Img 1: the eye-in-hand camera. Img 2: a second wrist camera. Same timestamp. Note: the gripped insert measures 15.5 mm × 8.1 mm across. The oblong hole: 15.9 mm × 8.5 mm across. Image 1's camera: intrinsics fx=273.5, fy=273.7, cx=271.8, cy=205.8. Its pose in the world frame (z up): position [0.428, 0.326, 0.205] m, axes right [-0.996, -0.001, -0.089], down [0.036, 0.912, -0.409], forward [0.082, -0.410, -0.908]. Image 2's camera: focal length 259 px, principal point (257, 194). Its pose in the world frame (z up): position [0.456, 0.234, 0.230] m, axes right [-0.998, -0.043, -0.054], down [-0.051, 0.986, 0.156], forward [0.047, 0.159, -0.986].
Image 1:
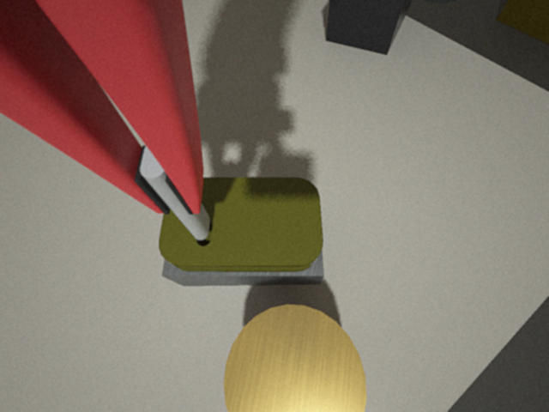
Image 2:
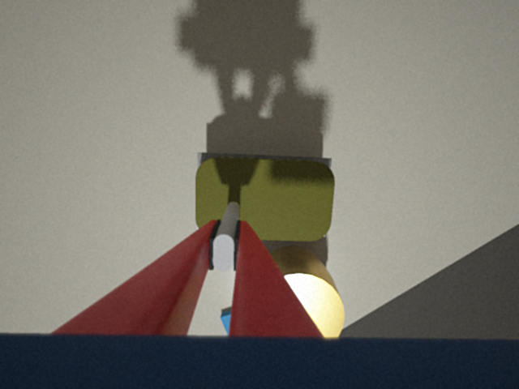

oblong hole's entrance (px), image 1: (204, 232)
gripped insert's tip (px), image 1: (201, 226)
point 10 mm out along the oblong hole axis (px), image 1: (200, 226)
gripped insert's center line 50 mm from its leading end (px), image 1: (171, 181)
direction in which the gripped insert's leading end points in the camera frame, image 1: [0.00, 0.41, 0.91]
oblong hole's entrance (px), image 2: (233, 213)
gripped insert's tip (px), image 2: (233, 214)
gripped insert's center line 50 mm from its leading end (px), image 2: (226, 239)
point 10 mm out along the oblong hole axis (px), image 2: (232, 216)
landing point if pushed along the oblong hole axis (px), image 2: (233, 211)
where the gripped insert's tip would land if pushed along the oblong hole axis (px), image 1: (204, 231)

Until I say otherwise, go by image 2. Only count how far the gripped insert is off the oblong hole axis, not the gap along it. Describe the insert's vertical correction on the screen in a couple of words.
Move it down

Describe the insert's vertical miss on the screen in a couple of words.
Too far up

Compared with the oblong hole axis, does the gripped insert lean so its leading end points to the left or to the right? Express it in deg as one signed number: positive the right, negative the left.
0

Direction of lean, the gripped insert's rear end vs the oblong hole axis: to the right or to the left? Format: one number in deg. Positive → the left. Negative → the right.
0

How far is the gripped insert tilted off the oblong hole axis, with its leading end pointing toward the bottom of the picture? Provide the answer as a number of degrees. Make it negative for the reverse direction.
0
